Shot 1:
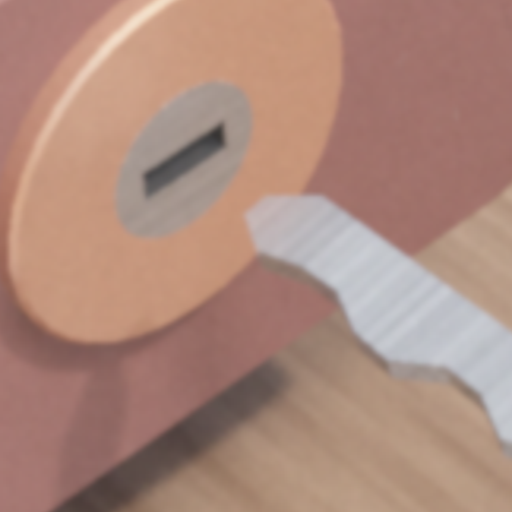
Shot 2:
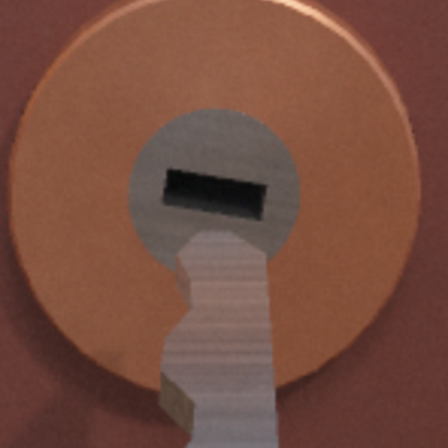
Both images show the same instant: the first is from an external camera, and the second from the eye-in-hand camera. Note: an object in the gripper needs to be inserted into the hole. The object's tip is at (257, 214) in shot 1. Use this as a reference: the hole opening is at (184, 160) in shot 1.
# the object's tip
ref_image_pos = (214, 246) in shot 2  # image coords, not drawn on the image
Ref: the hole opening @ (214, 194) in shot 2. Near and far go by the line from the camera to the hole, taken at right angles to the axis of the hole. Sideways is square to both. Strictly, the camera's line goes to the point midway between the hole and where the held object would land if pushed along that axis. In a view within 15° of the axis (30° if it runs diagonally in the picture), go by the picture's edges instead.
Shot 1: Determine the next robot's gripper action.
Turn the object 9° clockwise, as seen from its tail end. Then guide it straight in.

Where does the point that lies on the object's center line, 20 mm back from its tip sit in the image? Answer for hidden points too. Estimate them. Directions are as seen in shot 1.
(462, 364)

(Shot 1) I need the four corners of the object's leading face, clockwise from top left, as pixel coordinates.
(244, 214), (266, 195), (271, 214), (249, 233)

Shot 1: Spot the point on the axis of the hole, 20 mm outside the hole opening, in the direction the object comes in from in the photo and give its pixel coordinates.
(376, 308)

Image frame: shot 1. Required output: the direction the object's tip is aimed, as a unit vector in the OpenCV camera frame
[-0.66, -0.49, 0.57]

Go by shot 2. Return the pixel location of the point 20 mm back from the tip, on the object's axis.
(215, 422)

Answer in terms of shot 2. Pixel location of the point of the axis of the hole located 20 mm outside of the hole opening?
(208, 346)

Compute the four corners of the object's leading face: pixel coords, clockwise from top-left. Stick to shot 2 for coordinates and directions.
(199, 231), (229, 231), (228, 262), (199, 262)

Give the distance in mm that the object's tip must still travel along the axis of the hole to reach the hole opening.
7.7 mm

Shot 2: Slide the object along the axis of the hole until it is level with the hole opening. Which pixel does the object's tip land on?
(216, 194)

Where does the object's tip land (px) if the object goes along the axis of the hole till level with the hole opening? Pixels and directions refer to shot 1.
(185, 159)

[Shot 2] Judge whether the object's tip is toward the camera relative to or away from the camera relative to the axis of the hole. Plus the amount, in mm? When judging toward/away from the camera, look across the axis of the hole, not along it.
0.0 mm

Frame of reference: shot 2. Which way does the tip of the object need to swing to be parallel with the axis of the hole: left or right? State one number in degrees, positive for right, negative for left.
+1
